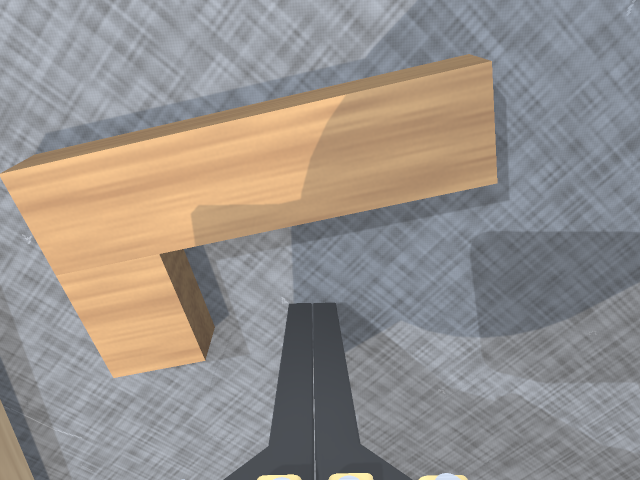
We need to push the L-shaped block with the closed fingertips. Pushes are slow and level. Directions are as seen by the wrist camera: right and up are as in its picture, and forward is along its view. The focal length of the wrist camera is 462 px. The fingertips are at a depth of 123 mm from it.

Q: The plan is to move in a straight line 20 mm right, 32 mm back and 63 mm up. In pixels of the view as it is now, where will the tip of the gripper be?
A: [410, 53]

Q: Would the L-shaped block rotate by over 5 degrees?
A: Yes.

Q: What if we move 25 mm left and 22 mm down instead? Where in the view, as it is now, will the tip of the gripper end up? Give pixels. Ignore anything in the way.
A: [220, 420]
